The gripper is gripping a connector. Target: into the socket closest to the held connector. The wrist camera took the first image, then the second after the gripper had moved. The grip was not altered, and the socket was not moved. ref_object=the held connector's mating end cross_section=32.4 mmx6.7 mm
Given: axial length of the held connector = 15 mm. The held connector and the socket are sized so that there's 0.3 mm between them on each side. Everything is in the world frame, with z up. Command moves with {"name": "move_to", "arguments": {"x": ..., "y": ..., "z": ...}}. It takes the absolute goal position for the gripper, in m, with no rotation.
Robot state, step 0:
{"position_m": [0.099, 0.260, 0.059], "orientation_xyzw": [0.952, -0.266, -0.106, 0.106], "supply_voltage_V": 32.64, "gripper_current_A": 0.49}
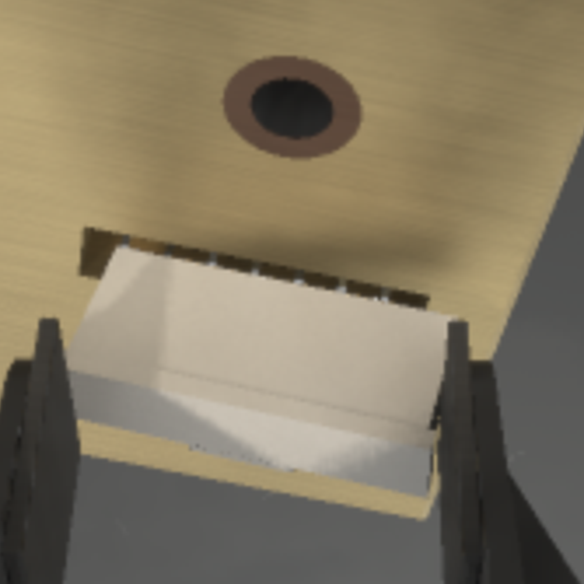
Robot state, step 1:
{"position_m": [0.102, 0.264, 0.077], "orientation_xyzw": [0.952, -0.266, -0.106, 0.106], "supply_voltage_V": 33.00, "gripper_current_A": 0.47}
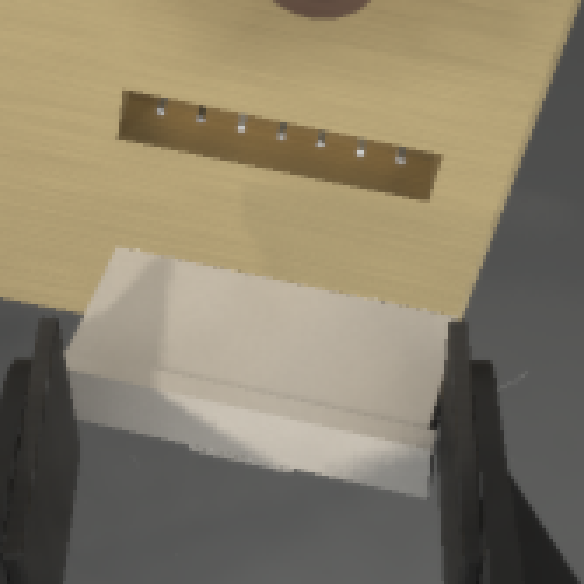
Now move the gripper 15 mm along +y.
{"name": "move_to", "arguments": {"x": 0.102, "y": 0.279, "z": 0.077}}

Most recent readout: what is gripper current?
0.47 A

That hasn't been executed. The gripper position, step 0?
[0.099, 0.260, 0.059]
